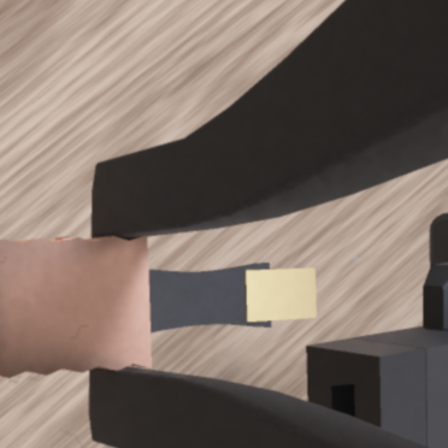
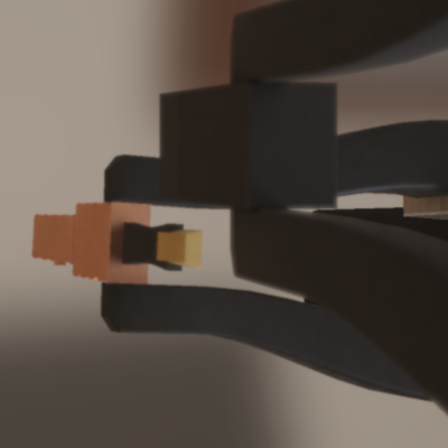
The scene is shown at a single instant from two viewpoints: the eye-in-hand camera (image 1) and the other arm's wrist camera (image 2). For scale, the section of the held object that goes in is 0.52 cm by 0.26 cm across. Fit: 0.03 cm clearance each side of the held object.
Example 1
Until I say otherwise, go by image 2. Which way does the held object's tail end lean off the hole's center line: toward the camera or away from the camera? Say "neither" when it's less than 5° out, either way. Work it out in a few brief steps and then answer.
Leading end at (193, 248)
50 mm back along its center line: (67, 238)
If it were straight, that would be at (85, 220)
The difference has a component of 15.3 px toward the camera
At about 5.05 px/mm, that's 15.3 / 5.05 = 3.0 mm
Its tail end leans asin(3.0 / 50) = 3° that way, so its leading end points away from the camera
Final answer: neither
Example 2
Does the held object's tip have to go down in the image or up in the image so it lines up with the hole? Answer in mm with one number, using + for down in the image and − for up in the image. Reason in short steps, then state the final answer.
Leading end at (193, 248), hole at (197, 145)
Gap along the axis ≈ 7.5 mm
Pushed straight in, it lands at (217, 255)
Its miss has a component of 105.8 px down in the image
Scale that way ≈ 7.74 px/mm
Offset = 105.8 / 7.74 = 13.7 mm
Final answer: -13.7
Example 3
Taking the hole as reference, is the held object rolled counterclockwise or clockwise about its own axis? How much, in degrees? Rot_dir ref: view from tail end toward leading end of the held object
4° counterclockwise
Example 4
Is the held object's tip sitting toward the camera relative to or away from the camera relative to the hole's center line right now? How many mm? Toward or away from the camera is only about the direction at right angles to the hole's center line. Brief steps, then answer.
Image 2: leading end at (193, 248), hole at (197, 145)
Image 1: leading end at (307, 292), hole at (342, 408)
Let g be the gap along the axis, d the offset away from image 2's camera, and s the offset downward in image 2
s ≈ 13.7 mm
In image 2 it looks 0.4 mm out along the axis: 0.41 g - 0.9 d + 0.13 s = 0.4
In image 1 it looks 0.2 mm out along the axis: 0.71 g - 0.69 d - 0.13 s = 0.2
Solving: g = 7.7 mm, d = 5.0 mm
Final answer: 5.0 mm away
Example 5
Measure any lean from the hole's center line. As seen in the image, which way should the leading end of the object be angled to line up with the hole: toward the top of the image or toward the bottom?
bottom
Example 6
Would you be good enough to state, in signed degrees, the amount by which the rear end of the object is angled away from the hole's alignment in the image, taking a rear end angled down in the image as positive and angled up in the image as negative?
+4°
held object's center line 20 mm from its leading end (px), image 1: (142, 300)
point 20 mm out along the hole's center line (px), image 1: (199, 436)
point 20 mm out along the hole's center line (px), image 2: (141, 145)
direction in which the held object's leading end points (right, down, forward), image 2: [0.29, -0.07, -0.95]
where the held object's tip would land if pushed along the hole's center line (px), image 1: (360, 285)
